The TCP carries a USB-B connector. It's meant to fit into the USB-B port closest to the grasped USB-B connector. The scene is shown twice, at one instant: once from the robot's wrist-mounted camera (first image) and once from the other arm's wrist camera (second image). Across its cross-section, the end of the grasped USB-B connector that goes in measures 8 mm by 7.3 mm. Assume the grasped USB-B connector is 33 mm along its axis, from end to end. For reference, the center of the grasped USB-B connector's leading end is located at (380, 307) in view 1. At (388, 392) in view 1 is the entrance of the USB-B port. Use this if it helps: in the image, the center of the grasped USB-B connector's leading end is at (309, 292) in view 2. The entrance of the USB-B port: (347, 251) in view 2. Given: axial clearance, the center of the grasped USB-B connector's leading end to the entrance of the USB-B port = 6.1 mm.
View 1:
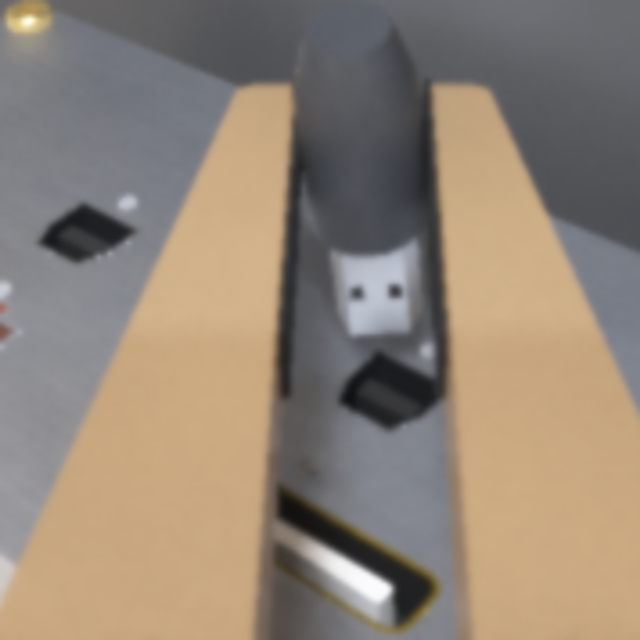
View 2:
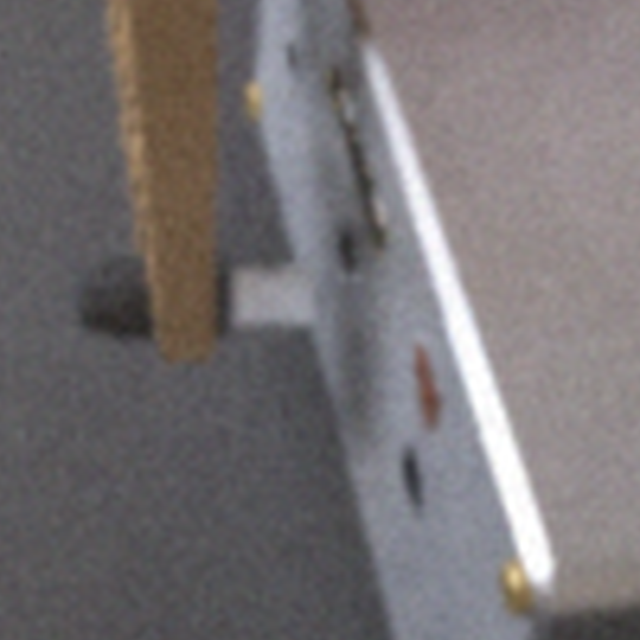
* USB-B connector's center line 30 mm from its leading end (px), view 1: (351, 57)
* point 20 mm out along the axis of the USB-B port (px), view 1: (383, 227)
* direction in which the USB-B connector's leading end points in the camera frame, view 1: [0.09, 0.80, 0.60]
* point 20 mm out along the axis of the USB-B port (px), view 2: (208, 264)
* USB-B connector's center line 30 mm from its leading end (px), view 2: (99, 297)
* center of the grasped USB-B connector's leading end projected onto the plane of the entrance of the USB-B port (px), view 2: (350, 288)
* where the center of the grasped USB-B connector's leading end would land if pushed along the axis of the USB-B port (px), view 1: (382, 355)
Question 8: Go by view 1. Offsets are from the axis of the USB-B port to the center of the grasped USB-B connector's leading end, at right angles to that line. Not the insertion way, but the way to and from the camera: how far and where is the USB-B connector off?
5.3 mm too far from the camera
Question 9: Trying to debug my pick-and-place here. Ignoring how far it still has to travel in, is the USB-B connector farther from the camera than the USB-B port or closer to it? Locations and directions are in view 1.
Farther
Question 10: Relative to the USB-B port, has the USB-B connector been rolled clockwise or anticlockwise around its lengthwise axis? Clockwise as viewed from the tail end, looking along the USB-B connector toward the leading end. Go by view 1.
anticlockwise
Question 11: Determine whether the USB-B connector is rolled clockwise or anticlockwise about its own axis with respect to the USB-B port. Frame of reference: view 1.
anticlockwise
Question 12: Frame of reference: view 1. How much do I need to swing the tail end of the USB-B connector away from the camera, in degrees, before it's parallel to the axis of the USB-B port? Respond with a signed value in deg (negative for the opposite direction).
4
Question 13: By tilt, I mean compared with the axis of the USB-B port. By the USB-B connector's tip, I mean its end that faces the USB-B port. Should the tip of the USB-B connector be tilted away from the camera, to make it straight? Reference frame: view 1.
No
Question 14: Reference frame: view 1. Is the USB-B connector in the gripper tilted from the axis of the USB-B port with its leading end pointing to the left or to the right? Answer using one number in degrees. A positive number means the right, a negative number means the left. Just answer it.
3
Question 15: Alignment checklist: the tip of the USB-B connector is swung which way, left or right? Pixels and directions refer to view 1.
right
